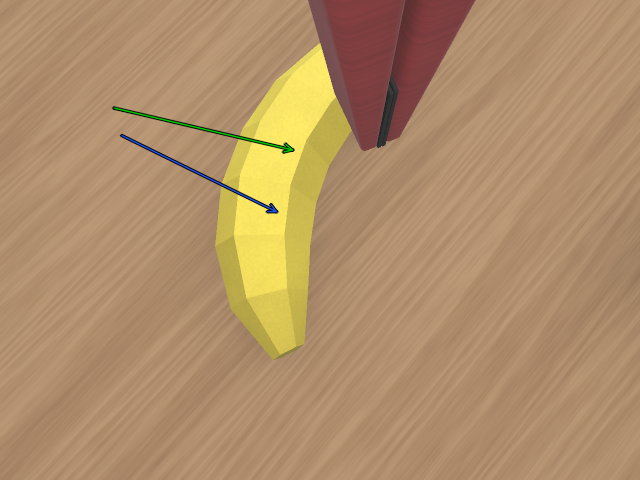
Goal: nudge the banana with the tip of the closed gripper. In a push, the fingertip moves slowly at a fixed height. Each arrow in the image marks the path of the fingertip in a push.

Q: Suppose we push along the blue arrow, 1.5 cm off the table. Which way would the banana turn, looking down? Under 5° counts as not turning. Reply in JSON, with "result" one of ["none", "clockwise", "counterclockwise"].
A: {"result": "counterclockwise"}
